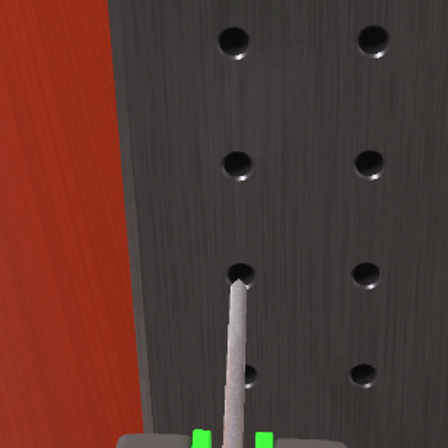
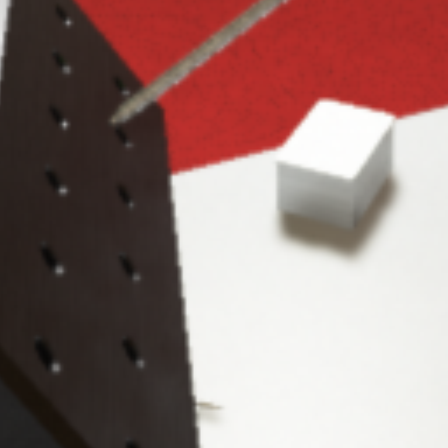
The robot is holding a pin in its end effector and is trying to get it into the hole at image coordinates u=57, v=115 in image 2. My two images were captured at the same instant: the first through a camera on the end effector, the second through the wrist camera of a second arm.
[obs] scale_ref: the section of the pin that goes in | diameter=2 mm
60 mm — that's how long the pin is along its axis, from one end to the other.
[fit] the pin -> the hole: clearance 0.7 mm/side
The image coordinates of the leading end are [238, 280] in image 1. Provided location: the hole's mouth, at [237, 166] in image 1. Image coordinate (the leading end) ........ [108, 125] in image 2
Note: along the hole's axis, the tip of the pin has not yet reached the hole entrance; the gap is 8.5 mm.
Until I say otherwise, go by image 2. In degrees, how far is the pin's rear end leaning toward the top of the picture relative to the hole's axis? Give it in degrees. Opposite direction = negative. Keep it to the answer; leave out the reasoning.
4
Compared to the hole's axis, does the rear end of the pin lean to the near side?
No
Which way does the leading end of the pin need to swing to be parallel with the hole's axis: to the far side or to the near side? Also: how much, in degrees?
11° to the far side
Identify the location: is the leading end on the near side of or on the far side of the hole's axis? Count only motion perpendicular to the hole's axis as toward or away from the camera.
Near side
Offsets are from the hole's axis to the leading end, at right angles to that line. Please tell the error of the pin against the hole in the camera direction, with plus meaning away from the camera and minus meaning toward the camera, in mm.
-10 mm
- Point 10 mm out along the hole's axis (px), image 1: [234, 209]
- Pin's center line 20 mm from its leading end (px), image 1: [236, 347]
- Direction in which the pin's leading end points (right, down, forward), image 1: [0.01, -0.47, 0.88]
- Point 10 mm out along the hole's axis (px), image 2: [115, 77]
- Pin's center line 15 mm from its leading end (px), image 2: [199, 55]
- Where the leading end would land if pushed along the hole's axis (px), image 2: [56, 159]
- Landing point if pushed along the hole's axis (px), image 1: [241, 242]
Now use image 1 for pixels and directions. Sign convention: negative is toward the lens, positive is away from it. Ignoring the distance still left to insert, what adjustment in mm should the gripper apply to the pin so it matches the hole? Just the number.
-11
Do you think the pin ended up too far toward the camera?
No
